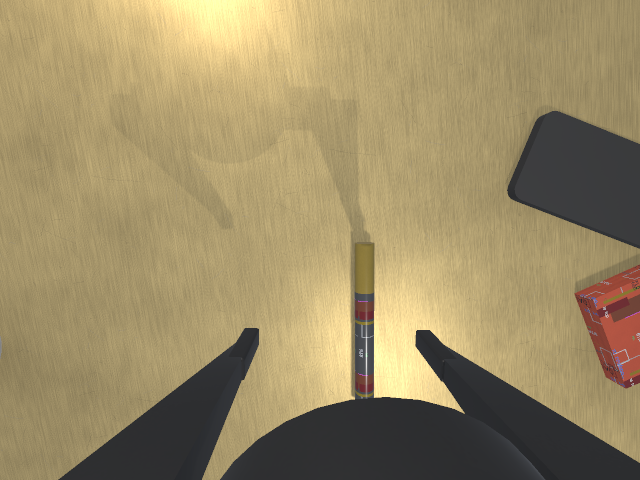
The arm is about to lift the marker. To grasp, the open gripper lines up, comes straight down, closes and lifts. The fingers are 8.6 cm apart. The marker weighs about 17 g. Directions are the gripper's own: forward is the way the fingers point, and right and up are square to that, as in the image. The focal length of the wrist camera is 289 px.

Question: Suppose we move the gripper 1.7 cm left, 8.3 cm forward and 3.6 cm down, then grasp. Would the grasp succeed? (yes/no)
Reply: no

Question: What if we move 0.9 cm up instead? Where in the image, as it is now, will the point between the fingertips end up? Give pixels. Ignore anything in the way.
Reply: (338, 322)

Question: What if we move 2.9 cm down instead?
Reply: (336, 386)
